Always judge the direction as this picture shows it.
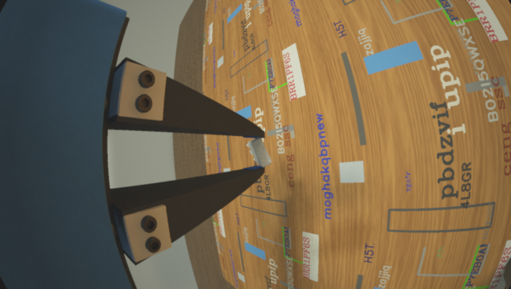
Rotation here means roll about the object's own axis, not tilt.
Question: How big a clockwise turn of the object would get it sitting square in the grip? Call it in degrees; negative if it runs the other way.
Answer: 26.0
